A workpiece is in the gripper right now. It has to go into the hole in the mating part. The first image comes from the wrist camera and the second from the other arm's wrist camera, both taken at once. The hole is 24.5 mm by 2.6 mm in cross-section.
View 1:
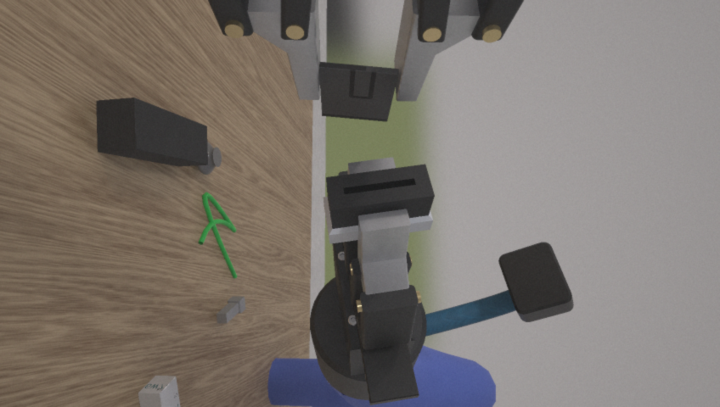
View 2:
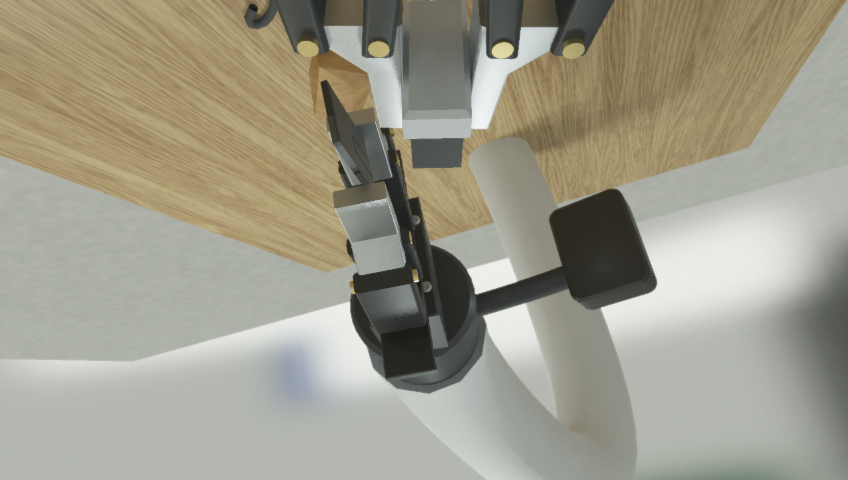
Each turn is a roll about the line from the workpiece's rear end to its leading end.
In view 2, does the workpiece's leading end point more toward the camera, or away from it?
toward

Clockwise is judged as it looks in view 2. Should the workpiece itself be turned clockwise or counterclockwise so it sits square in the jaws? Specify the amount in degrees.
clockwise, 5°
